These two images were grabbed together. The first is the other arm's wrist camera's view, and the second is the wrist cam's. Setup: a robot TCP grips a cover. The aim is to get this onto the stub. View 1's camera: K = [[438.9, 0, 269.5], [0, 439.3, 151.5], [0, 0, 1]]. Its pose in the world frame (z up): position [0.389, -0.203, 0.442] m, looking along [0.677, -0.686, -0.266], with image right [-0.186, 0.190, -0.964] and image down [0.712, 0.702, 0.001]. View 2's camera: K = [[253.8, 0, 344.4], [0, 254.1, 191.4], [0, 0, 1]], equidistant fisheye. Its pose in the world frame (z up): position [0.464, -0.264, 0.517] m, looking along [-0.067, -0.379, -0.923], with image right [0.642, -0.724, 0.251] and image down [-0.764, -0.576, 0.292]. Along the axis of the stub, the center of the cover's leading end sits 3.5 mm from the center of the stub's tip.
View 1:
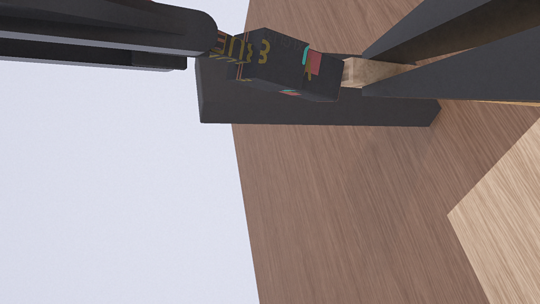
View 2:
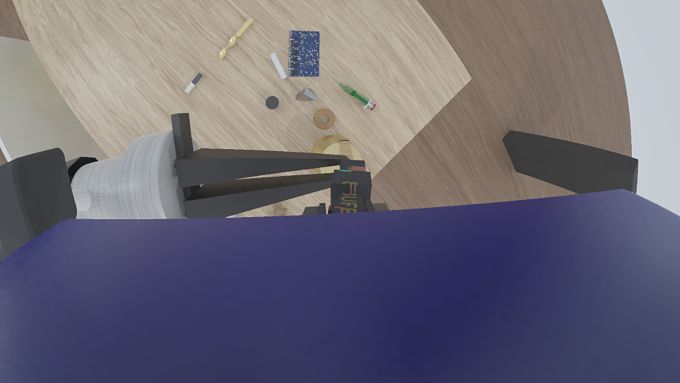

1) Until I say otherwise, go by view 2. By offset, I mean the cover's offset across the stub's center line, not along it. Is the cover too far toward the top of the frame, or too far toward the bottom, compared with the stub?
Too far toward the top
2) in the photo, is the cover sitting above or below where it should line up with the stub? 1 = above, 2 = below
1
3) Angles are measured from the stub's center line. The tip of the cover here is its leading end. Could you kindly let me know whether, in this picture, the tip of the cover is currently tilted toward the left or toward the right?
The tip is tilted toward the right.
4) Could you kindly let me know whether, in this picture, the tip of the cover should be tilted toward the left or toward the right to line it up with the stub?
The tip should be tilted toward the left.
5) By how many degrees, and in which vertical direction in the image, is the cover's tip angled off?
9° up
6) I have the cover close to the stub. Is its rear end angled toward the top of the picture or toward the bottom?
Bottom
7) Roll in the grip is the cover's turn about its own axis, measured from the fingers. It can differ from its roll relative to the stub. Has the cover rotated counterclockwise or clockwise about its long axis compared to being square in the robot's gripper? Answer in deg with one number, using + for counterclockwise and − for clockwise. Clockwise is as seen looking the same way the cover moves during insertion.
-5
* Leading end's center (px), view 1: (328, 81)
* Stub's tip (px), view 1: (342, 71)
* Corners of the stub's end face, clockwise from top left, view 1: (336, 63), (349, 59), (349, 80), (336, 83)
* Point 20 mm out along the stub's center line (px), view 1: (289, 65)
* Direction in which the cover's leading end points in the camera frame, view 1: [0.82, 0.15, 0.55]
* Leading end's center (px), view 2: (352, 170)
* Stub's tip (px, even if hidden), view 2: (347, 174)
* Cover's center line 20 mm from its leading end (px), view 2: (351, 186)
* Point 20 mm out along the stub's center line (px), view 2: (348, 185)
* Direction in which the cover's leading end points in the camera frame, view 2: [0.06, -0.46, 0.89]
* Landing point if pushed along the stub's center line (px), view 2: (352, 169)
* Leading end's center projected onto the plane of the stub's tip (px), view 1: (337, 82)
